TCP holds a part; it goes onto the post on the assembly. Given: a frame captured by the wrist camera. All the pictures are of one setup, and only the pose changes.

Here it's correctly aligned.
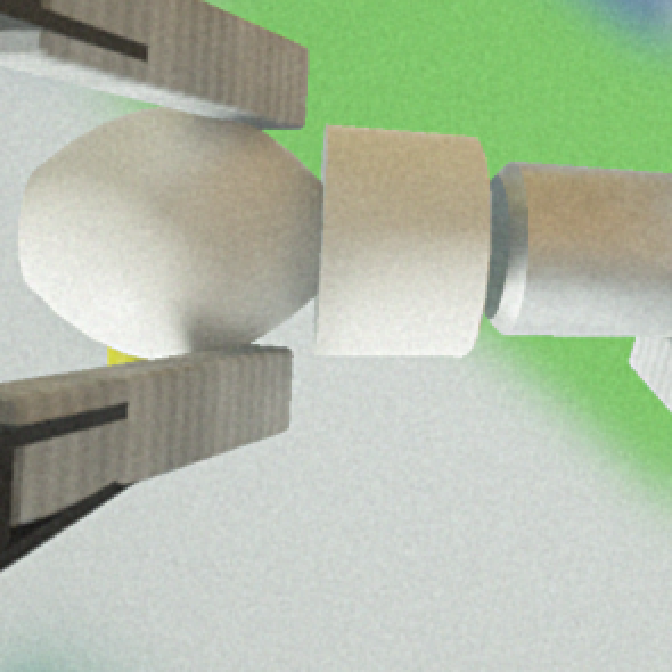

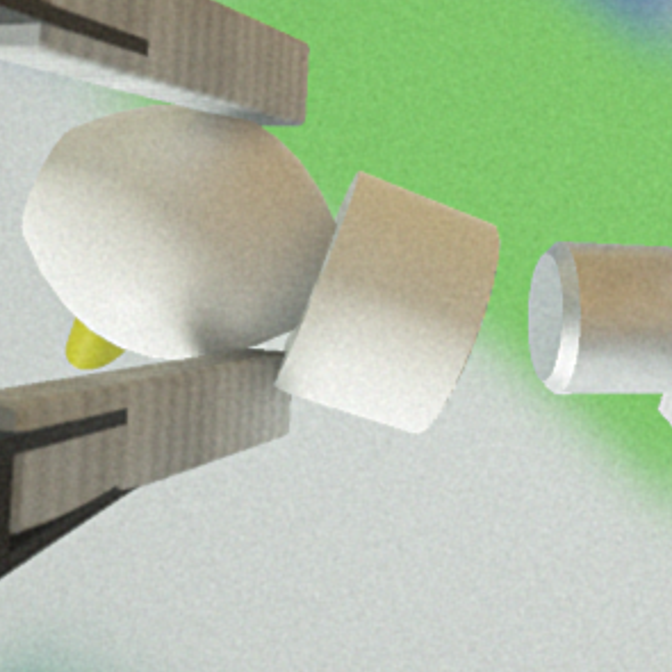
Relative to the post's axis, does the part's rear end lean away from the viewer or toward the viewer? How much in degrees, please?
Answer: Toward, 2°
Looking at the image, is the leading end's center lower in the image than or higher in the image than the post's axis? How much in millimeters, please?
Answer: Lower, 1.7 mm
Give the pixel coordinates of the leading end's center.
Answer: [454, 326]
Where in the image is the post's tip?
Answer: [544, 316]
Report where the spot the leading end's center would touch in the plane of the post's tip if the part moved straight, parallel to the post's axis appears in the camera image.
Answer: [571, 328]
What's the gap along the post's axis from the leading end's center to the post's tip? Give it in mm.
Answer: 16.5 mm

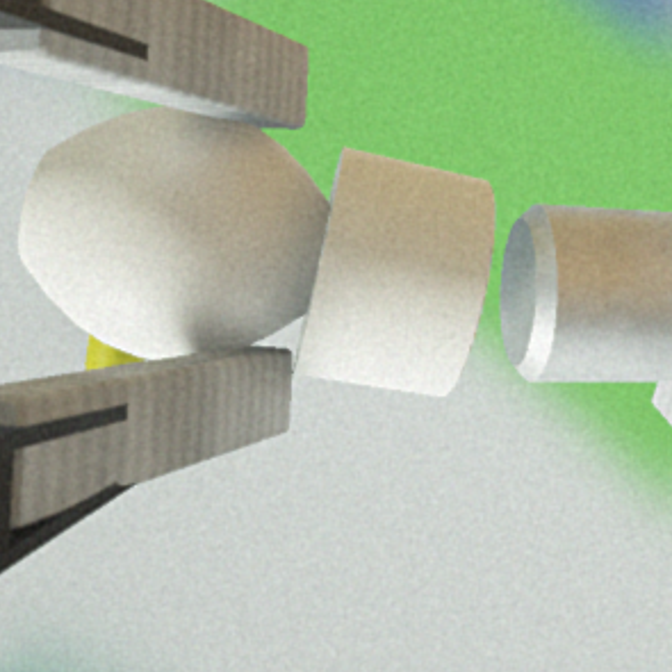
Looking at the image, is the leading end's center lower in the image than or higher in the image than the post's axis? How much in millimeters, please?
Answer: Higher, 0.4 mm
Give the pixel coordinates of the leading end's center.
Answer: [463, 287]
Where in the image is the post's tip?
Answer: [516, 291]
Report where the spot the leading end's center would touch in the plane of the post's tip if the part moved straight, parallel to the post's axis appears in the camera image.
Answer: [510, 288]
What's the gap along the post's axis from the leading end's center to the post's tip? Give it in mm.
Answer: 6.5 mm

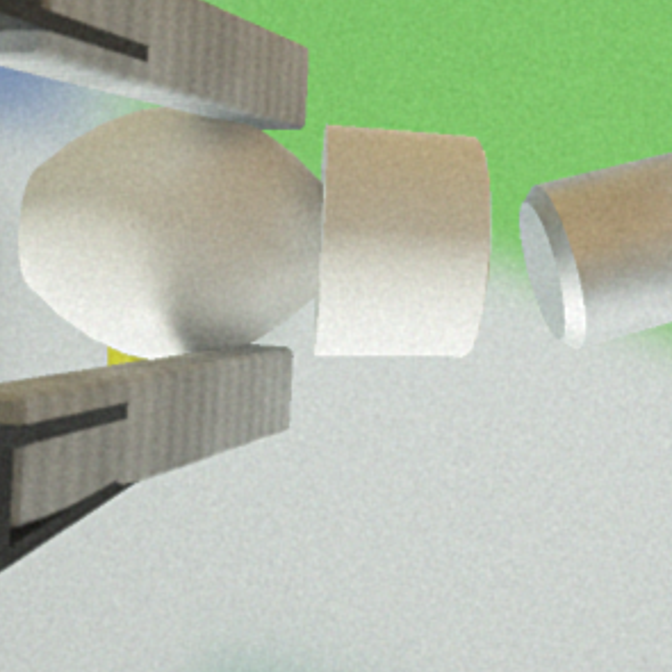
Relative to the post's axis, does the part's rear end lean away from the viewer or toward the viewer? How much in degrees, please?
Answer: Toward, 4°
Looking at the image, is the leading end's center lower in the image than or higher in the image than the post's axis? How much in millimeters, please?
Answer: Higher, 5.8 mm
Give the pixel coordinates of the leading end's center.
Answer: [467, 245]
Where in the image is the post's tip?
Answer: [541, 270]
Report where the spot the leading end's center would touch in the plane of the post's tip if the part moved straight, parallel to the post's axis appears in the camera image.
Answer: [532, 229]
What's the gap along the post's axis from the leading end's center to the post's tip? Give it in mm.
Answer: 9.2 mm
